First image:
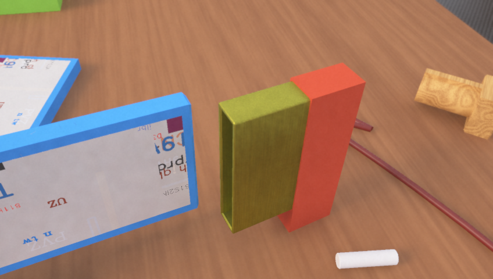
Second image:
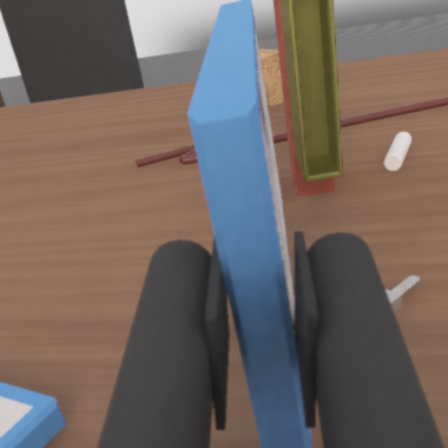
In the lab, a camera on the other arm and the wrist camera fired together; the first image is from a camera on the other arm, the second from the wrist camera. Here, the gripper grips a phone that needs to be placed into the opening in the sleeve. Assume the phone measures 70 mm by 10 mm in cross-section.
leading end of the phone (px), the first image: (192, 154)
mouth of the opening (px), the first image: (226, 175)
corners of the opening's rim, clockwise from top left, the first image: (220, 108), (231, 124), (231, 229), (221, 213)
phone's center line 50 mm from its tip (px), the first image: (89, 185)
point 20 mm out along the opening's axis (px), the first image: (185, 190)
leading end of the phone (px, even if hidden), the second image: (253, 109)
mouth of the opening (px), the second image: (316, 79)
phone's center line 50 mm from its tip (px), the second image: (255, 154)
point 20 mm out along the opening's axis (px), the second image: (324, 92)
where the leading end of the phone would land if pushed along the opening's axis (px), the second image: (252, 104)
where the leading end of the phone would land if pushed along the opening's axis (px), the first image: (206, 150)
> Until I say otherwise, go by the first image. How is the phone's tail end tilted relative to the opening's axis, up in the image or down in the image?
up
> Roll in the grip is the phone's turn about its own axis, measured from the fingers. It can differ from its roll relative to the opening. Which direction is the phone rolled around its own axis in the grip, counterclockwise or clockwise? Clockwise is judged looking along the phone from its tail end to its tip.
counterclockwise
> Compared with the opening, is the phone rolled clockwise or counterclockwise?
counterclockwise
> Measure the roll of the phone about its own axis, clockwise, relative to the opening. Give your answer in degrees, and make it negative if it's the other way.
-2
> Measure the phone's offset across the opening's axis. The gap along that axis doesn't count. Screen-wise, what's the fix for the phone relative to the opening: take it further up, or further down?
Take it further down on the screen.
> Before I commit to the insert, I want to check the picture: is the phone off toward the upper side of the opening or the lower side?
It's off toward the upper side in the picture.
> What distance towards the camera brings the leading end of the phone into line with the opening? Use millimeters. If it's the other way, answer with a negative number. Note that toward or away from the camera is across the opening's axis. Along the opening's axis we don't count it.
19
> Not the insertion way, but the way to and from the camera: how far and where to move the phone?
19 mm closer to the camera
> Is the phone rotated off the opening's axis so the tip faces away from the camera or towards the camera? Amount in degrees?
towards, 1°
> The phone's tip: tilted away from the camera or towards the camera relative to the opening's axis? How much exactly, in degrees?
towards, 1°
